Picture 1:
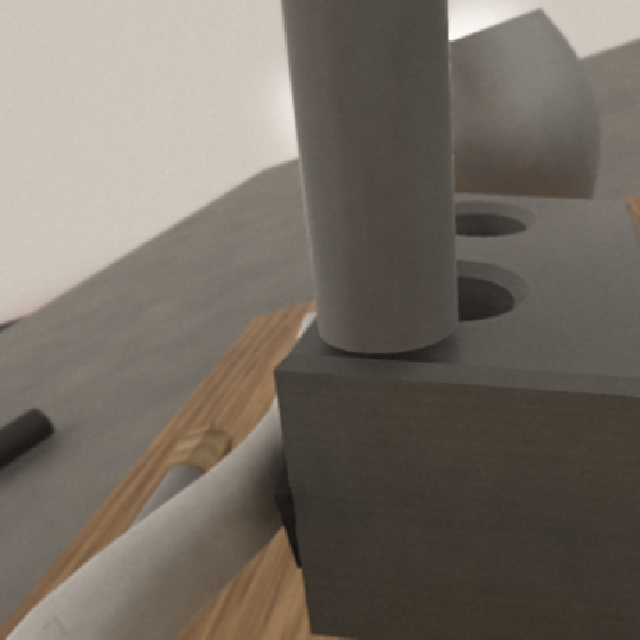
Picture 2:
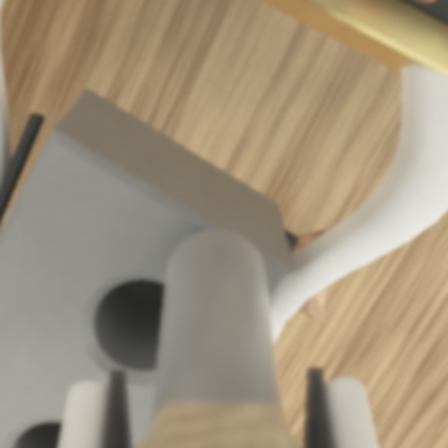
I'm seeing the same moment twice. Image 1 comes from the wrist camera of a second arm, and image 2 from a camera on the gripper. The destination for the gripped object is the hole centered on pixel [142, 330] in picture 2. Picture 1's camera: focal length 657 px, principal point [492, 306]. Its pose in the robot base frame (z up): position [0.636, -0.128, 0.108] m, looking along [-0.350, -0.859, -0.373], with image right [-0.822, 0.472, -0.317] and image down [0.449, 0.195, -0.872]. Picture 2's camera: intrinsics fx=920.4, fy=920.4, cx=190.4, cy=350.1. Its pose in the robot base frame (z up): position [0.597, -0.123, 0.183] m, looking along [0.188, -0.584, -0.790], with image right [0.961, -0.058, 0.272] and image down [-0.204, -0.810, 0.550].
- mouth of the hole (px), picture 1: [453, 287]
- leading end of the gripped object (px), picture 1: [389, 323]
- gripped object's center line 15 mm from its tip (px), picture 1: [377, 154]
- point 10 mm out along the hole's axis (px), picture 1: [452, 196]
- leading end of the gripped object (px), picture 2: [215, 275]
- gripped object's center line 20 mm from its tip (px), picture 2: [216, 351]
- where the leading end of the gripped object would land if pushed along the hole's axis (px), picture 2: [215, 272]
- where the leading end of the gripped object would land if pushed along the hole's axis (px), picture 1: [390, 337]
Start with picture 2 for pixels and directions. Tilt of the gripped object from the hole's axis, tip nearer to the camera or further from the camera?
nearer
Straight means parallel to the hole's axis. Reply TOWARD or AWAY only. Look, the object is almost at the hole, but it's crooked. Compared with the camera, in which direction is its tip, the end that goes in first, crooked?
TOWARD
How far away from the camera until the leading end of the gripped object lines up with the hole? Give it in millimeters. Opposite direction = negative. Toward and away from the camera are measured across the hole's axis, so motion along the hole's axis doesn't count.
8.9
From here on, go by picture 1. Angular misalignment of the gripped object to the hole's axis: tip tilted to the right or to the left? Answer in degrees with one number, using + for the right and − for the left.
1
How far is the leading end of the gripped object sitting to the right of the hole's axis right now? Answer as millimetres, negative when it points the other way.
-6.3
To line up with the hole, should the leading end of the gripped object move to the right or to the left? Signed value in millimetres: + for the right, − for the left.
6.3
